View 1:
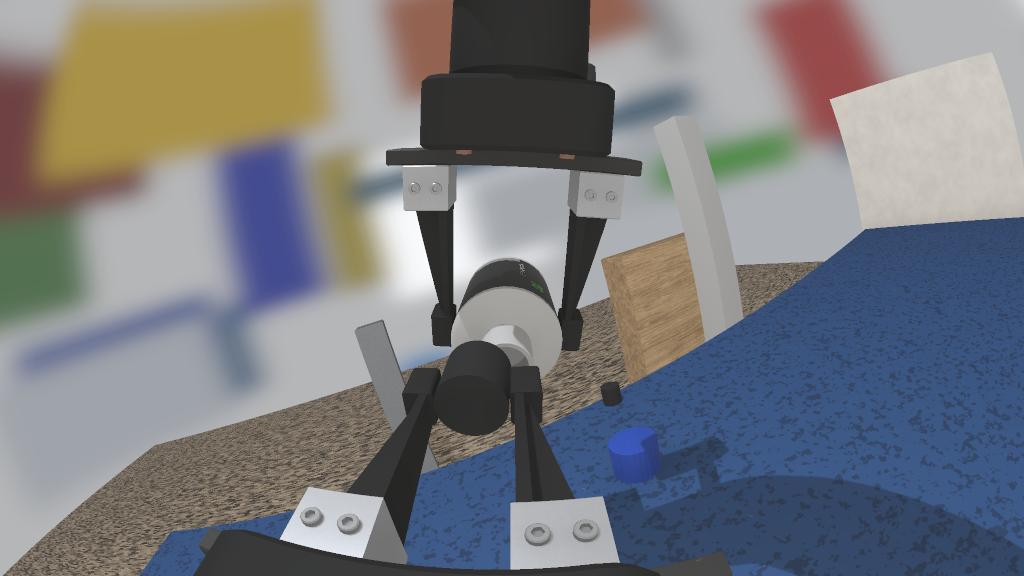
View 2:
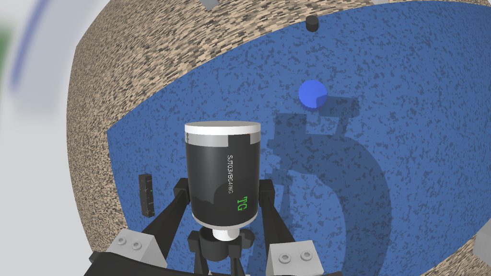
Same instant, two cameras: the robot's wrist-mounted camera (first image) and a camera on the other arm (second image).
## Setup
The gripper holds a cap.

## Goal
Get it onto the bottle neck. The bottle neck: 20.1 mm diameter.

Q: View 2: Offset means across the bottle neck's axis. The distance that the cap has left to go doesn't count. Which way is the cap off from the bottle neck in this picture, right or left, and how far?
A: Left, 9 mm
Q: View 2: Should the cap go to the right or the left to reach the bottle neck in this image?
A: The right
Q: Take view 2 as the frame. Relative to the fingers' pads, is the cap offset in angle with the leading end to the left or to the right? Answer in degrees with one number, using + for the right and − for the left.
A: 2
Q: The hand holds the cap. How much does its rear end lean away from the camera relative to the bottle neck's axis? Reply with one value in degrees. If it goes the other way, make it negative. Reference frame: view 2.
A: 1
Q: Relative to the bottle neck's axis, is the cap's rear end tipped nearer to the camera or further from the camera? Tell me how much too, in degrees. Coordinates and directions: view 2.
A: 1° further
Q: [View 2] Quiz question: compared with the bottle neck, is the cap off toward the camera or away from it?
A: Away from it
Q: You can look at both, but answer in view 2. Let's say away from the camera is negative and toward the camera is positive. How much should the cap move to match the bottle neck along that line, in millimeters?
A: +2 mm
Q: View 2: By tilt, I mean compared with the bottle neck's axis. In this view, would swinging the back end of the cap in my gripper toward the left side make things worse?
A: Yes
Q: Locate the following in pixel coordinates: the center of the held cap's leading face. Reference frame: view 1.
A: [479, 369]
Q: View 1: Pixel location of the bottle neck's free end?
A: [505, 367]
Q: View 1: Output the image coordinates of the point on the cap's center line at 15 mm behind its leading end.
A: [473, 392]
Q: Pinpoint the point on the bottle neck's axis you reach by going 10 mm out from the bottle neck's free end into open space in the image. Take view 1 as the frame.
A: [505, 382]
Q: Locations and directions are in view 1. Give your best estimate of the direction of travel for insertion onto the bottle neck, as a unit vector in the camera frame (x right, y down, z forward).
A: [0.00, -0.29, 0.96]
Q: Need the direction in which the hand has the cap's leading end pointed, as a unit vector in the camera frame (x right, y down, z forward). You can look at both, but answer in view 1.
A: [0.03, -0.31, 0.95]
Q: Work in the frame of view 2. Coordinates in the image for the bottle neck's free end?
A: [226, 232]
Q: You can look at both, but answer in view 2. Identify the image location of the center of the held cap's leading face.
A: [213, 232]
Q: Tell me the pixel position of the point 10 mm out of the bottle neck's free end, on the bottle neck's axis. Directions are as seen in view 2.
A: [226, 242]
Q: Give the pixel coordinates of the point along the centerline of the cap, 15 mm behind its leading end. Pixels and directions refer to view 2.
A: [214, 245]
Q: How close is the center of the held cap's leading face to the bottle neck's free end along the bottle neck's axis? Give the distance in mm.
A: 1 mm
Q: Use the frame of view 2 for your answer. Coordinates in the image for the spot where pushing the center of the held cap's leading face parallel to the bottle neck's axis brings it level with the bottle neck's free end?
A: [213, 231]
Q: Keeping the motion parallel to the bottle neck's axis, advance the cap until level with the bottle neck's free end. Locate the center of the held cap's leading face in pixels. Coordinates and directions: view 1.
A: [479, 368]
